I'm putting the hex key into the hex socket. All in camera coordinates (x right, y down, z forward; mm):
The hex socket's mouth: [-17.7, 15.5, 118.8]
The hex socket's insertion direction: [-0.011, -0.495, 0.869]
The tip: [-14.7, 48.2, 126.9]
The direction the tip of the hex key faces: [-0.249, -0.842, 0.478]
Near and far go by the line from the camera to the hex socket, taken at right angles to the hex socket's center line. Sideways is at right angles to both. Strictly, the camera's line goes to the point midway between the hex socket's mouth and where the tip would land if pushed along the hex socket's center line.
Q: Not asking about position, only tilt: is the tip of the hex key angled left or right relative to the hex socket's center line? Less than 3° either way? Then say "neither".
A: Left

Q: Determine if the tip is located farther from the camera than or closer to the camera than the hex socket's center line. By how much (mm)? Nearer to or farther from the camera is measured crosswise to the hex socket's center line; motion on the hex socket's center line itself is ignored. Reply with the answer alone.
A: Farther, 31.5 mm

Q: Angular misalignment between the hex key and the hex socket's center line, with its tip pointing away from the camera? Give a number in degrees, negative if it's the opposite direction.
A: -28

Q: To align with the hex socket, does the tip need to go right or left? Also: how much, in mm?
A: Left, 8.3 mm
